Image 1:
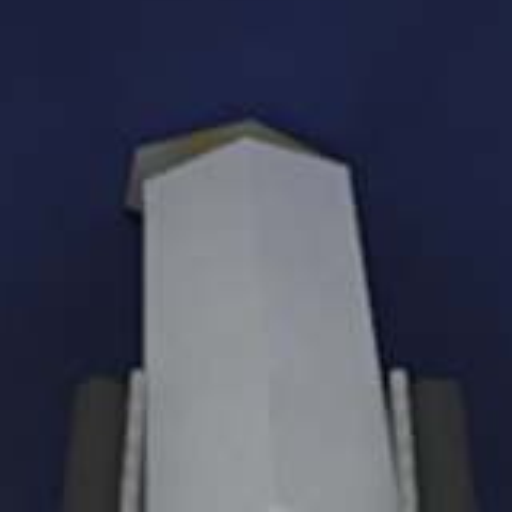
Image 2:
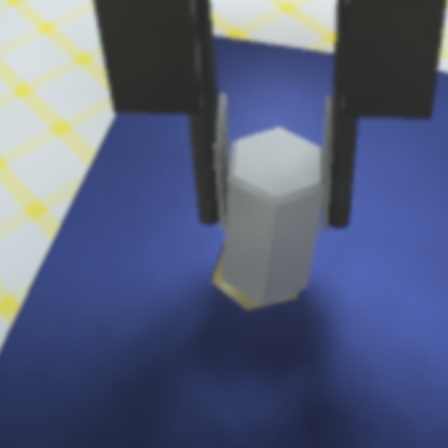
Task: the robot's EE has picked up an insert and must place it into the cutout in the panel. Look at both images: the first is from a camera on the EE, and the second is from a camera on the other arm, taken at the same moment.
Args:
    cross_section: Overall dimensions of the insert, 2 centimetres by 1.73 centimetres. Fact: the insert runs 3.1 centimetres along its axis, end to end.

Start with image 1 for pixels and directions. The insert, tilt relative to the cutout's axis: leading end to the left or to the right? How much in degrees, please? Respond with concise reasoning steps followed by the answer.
Leading end at (246, 199)
20 mm back along its center line: (264, 425)
If it were straight, that would be at (250, 427)
The difference has a component of 13.5 px to the right
At about 13.12 px/mm, that's 13.5 / 13.12 = 1.0 mm
Its back end leans asin(1.0 / 20) = 3° that way, so its leading end points to the left
Answer: Left, 3°
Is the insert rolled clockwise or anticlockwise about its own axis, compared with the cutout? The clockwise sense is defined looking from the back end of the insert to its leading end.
Anticlockwise
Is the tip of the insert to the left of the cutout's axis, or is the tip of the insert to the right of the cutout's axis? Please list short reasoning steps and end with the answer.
Leading end at (246, 199), cutout at (231, 193)
Gap along the axis ≈ 0.6 mm
Pushed straight in, it lands at (245, 193)
Its miss has a component of 14.4 px to the right
Scale that way ≈ 11.29 px/mm
Offset = 14.4 / 11.29 = 1.3 mm
Answer: Right
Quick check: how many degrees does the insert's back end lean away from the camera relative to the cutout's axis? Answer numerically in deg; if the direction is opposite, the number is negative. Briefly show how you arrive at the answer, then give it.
Leading end at (246, 199)
20 mm back along its center line: (264, 425)
If it were straight, that would be at (250, 427)
The difference has a component of 1.4 px nearer to the camera
At about 6.53 px/mm, that's 1.4 / 6.53 = 0.2 mm
Its back end leans asin(0.2 / 20) = 1° that way, so its leading end points further from the camera
Answer: -1
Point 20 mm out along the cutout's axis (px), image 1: (233, 420)
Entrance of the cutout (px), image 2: (259, 269)
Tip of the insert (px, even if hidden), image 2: (265, 267)
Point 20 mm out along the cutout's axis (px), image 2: (260, 205)
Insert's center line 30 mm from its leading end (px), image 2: (277, 166)
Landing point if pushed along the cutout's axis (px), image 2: (265, 269)
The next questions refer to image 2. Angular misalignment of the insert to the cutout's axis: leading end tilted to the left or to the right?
Left
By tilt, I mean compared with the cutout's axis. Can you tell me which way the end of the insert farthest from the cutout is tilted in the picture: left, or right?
Right
